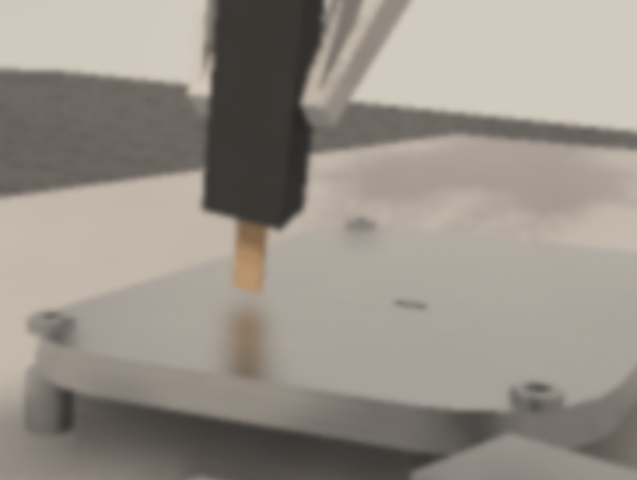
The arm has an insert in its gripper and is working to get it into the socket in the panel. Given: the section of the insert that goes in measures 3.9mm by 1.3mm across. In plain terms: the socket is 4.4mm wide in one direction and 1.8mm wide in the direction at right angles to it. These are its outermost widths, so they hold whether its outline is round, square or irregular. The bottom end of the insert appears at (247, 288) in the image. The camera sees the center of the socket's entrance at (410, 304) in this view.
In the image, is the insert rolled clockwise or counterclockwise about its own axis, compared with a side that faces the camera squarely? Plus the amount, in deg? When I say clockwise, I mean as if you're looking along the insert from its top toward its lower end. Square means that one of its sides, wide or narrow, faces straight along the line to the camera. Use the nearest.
Unclear from this view: somewhere between 58.0° clockwise and 8.0° clockwise. I'd look again from closer, or from another side.

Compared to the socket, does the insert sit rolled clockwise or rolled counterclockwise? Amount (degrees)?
Unclear from this view: somewhere between 36.0° clockwise and 14.0° counterclockwise. I'd look again from closer, or from another side.

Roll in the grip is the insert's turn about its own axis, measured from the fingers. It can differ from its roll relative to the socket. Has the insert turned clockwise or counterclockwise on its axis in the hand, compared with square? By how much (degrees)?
Unclear from this view: somewhere between 33.0° clockwise and 17.0° counterclockwise. I'd look again from closer, or from another side.

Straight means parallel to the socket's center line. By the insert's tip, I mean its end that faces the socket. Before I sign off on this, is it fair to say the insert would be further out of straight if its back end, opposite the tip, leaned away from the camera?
No

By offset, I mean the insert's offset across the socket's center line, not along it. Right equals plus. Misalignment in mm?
-19.5 mm

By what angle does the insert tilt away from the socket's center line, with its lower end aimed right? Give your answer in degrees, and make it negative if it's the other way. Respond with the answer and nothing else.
-3.7

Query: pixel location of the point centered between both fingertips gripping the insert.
(260, 110)

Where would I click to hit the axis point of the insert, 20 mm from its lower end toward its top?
(260, 133)

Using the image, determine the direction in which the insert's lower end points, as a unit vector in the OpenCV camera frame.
[-0.14, 0.92, 0.36]

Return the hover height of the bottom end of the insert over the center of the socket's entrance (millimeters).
1.3

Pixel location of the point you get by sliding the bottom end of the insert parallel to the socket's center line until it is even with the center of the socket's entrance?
(246, 298)

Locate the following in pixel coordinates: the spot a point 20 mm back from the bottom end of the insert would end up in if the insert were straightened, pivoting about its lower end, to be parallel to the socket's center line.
(252, 121)
